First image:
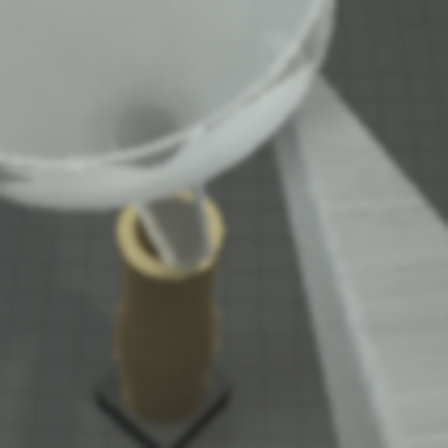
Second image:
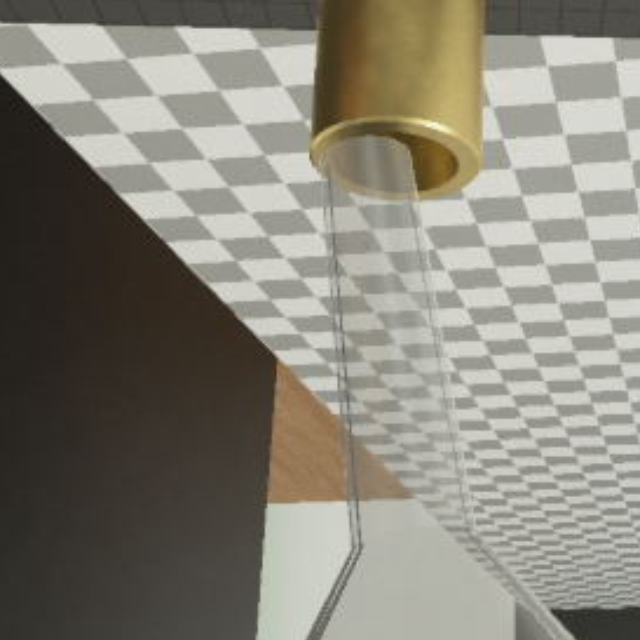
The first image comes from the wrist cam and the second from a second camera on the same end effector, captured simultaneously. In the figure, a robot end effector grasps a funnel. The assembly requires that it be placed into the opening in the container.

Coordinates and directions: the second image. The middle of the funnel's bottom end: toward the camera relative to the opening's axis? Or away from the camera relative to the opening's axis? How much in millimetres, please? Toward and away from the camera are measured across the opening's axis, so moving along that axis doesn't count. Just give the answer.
toward, 4.0 mm

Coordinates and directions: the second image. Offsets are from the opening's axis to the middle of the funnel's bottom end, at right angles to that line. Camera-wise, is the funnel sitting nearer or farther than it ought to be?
nearer
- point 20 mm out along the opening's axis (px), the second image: (388, 323)
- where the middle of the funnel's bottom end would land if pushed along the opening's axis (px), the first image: (186, 249)
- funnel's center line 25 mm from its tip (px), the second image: (391, 365)
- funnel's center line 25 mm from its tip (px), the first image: (167, 190)
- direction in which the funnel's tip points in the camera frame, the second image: [-0.16, -0.93, 0.33]
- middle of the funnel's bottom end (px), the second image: (365, 159)
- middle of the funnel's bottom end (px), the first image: (187, 246)
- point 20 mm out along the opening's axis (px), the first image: (173, 184)
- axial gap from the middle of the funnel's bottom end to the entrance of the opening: 1.9 mm
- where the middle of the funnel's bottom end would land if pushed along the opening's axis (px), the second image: (365, 144)

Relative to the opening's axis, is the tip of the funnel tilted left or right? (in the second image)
left

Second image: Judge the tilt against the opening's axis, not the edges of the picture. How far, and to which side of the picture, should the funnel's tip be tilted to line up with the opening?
9° to the right
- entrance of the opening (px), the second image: (395, 163)
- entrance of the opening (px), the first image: (171, 229)
